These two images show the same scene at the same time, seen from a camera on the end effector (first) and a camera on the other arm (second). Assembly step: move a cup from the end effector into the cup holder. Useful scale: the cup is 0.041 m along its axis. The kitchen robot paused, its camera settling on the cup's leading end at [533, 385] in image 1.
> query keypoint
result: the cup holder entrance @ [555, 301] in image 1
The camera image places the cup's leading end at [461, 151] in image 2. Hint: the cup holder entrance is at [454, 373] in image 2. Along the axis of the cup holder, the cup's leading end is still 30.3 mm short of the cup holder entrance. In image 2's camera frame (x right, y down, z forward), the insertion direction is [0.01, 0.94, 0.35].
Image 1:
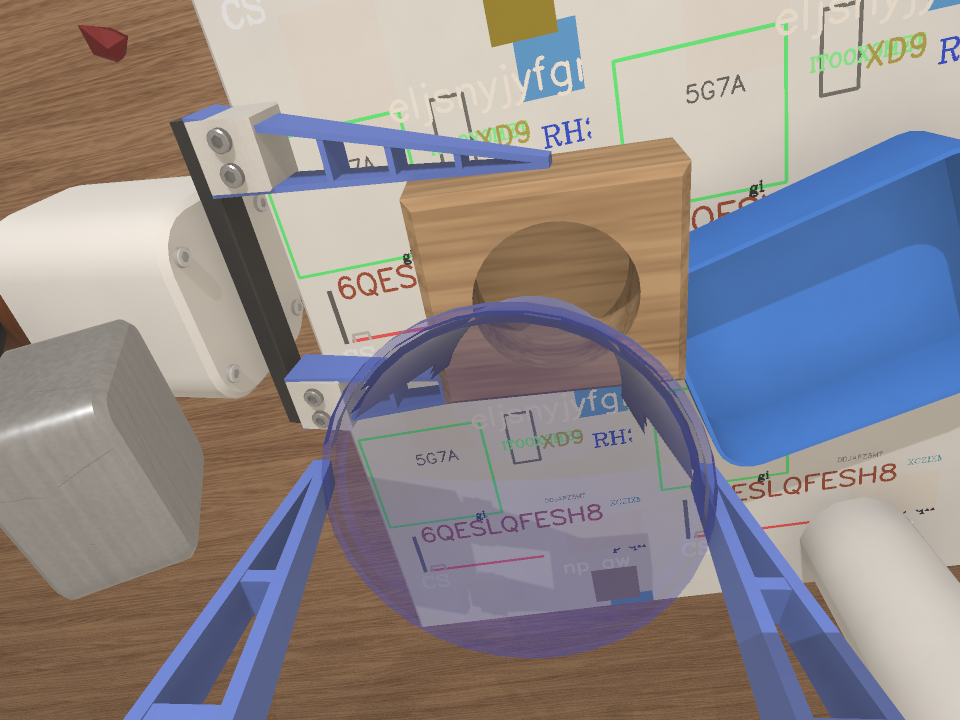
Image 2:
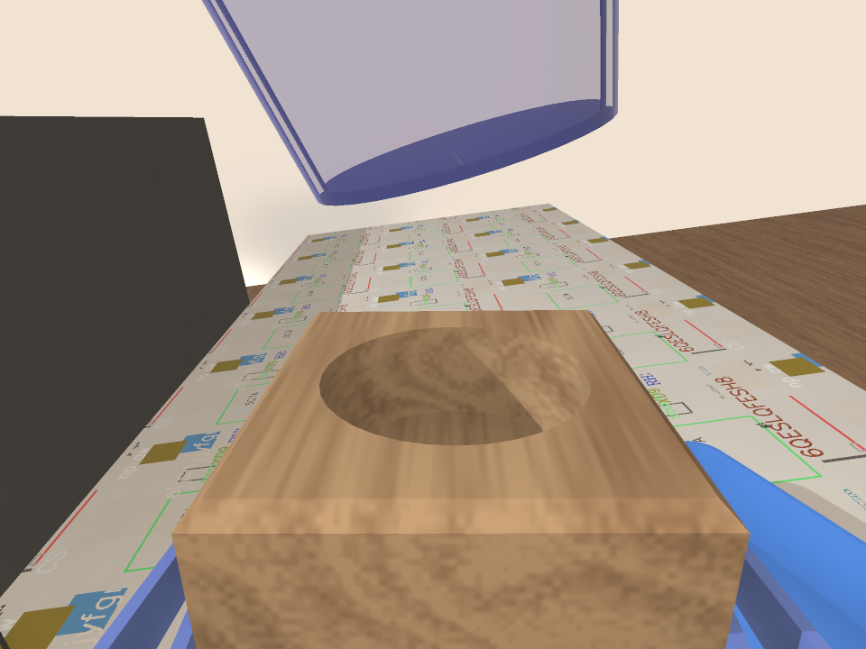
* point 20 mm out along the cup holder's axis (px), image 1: [562, 348]
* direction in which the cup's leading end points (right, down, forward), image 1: [0.14, -0.31, 0.94]
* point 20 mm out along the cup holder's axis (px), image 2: [453, 232]
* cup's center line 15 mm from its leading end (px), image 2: [422, 5]
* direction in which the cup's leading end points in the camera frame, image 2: [0.28, 0.87, 0.39]
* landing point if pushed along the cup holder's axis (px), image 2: [461, 393]
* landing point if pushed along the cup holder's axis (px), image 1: [529, 307]

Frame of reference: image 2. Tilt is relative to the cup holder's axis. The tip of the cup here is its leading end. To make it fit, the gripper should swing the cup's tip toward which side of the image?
Left

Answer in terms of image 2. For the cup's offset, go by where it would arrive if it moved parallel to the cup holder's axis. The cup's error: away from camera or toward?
Toward the camera.

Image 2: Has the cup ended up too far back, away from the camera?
No

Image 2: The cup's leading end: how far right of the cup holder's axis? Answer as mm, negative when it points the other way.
1

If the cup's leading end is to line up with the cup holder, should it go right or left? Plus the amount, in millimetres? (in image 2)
left, 1 mm

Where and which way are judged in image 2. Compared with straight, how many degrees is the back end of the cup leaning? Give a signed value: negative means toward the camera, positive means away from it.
-4.4°
